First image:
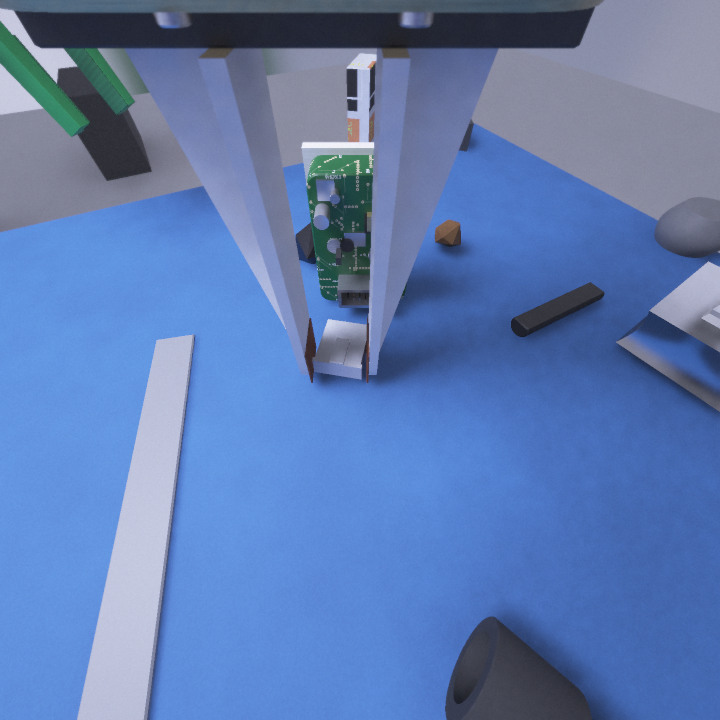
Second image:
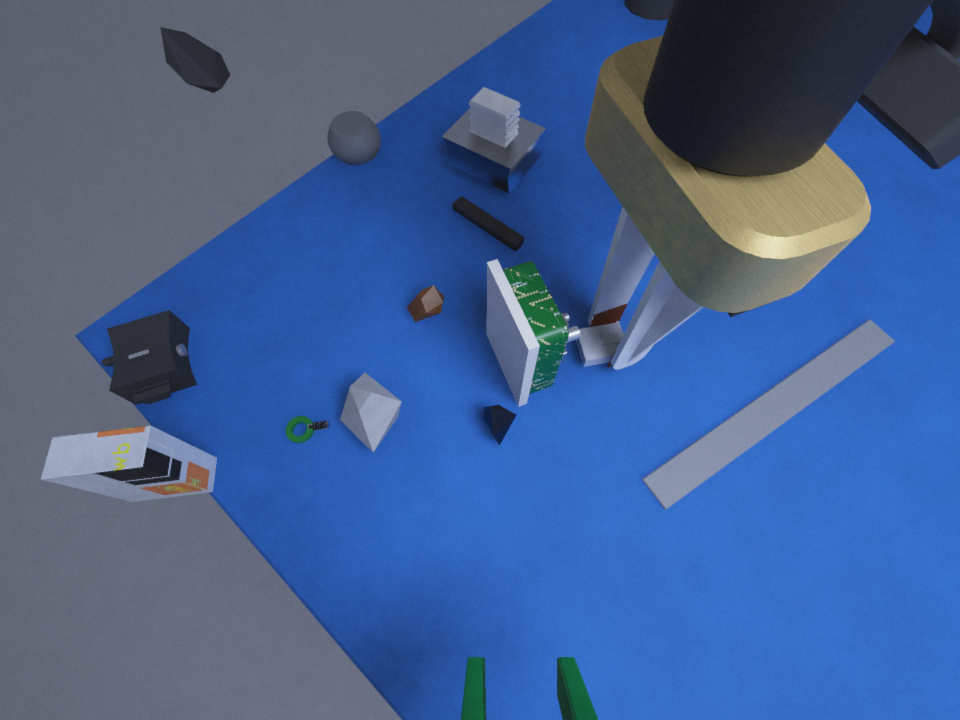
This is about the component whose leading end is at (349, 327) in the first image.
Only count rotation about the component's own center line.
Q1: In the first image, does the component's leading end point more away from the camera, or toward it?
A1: Away
